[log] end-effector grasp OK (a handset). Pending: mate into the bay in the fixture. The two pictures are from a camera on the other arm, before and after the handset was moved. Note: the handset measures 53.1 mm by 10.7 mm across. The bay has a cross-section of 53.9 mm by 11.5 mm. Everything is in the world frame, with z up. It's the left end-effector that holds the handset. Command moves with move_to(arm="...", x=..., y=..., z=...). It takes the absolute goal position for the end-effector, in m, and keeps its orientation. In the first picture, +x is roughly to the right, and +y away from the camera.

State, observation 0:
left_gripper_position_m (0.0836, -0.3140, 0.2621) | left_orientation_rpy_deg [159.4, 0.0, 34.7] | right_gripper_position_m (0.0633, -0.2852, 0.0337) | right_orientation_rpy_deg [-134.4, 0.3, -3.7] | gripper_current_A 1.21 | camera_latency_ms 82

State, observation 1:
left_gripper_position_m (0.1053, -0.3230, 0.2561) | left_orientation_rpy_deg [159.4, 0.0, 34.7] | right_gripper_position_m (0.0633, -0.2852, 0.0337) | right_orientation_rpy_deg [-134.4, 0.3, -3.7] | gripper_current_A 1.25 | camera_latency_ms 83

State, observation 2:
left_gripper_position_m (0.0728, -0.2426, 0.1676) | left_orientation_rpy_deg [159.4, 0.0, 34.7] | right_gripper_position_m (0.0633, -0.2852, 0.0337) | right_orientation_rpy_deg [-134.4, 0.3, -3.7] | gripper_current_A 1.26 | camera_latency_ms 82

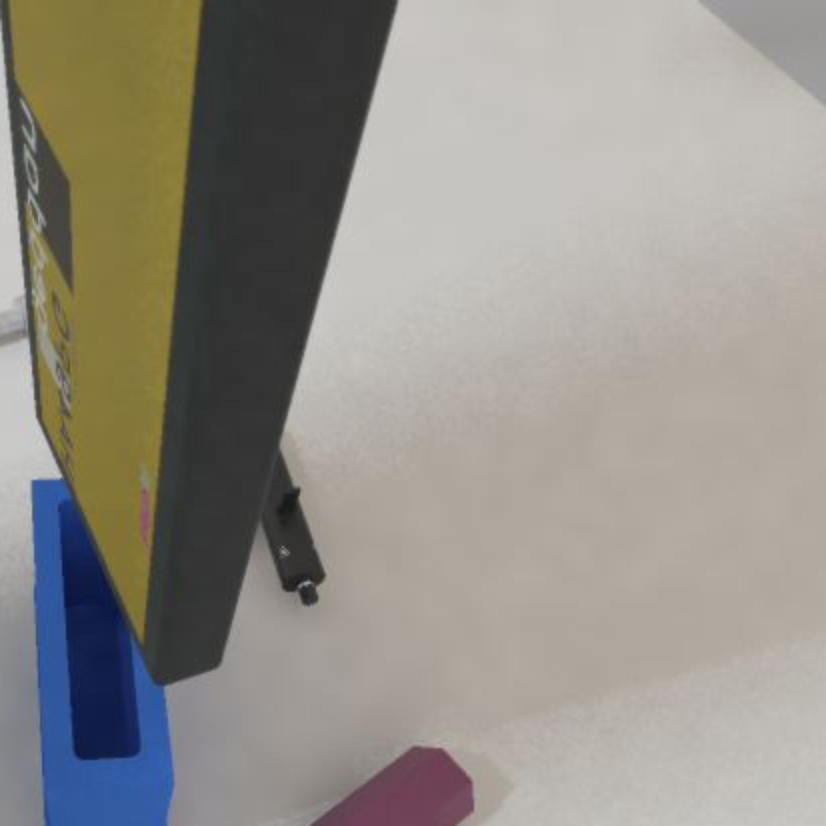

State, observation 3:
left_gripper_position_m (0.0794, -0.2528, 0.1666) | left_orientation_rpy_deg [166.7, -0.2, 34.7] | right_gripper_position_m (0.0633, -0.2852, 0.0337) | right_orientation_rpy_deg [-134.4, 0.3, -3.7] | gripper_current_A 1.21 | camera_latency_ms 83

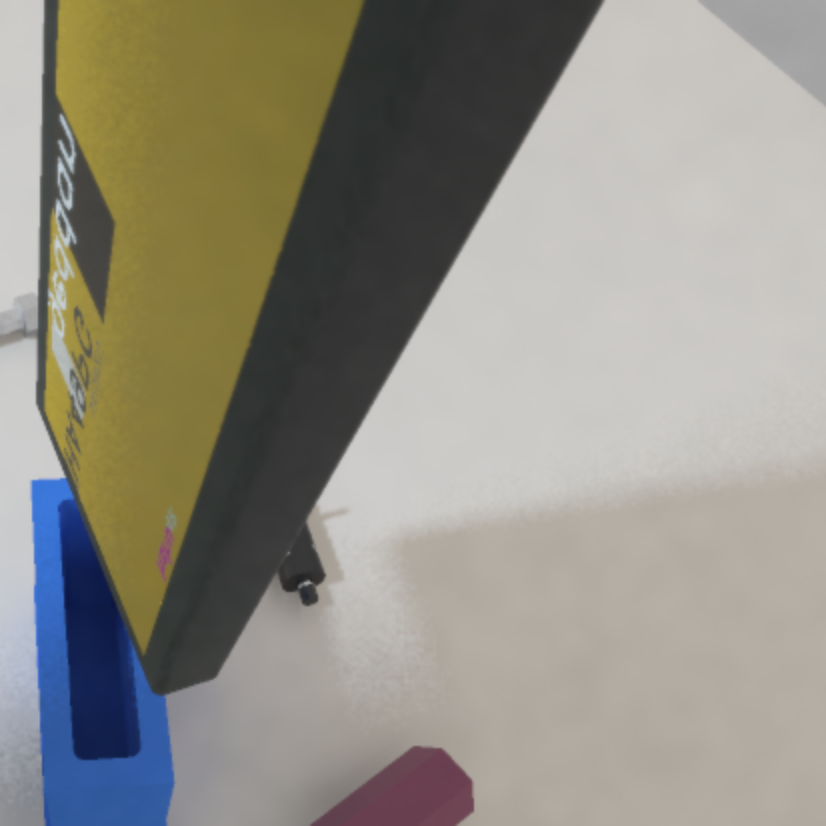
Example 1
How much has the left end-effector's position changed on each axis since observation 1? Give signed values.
(-0.0259, 0.0702, -0.0895)
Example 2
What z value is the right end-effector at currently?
0.0337 m
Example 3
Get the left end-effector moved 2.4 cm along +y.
move_to(arm="left", x=0.0794, y=-0.2288, z=0.1666)
